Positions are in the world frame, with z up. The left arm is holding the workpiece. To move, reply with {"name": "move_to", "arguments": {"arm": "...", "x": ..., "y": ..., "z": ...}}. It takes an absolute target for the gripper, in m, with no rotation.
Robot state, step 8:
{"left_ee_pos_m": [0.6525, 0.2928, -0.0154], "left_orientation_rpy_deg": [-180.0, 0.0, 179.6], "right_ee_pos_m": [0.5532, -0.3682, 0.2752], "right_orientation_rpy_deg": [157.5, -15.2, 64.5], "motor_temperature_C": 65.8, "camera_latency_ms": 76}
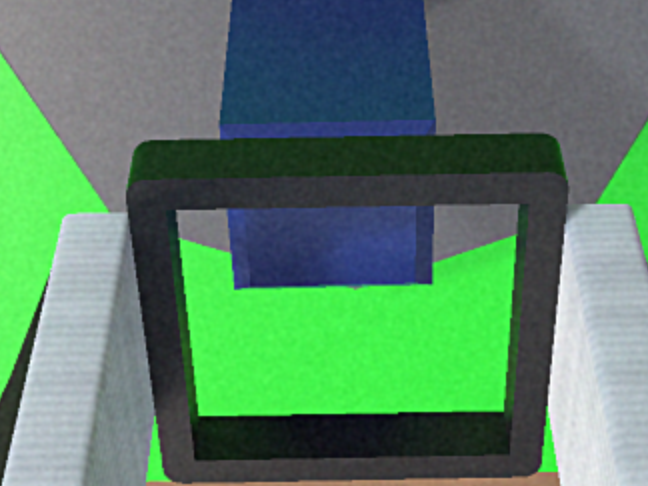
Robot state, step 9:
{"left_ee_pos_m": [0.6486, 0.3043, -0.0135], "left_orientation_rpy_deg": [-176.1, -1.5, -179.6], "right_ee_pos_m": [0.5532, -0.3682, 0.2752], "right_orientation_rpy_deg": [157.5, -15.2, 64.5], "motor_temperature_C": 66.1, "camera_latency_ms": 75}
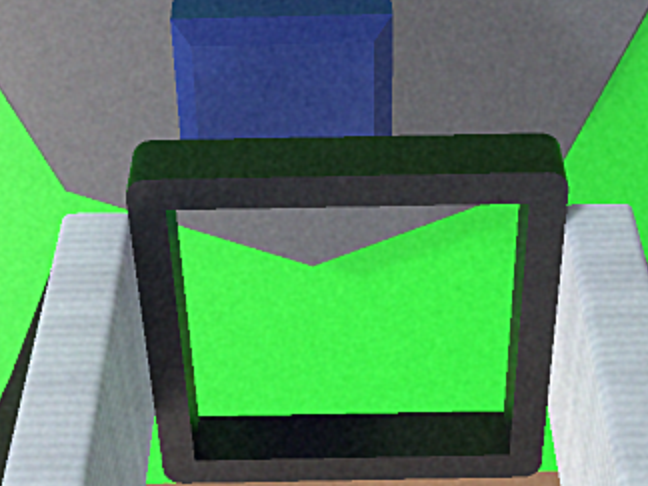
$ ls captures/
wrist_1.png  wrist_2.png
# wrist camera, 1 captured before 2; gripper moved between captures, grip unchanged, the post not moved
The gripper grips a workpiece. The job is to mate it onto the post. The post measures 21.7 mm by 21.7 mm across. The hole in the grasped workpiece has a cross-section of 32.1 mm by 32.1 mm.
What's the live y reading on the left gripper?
0.3043

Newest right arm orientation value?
[157.5, -15.2, 64.5]
